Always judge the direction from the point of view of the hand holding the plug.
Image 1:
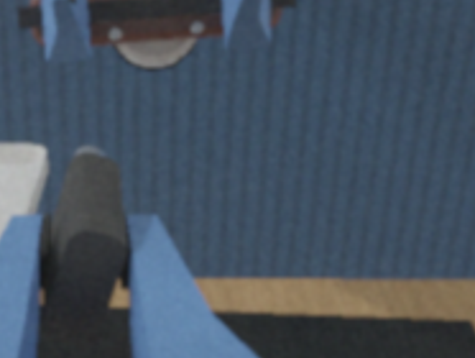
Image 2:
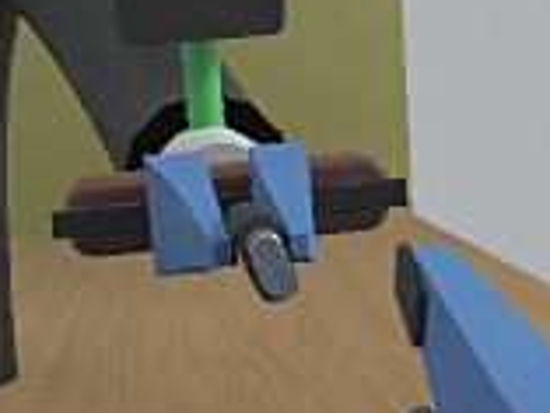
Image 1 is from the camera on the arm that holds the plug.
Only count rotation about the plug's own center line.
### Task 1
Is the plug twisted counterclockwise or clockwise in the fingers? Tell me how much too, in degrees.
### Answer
Clockwise, 16°
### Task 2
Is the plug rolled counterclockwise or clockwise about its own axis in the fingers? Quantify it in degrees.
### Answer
Clockwise, 16°
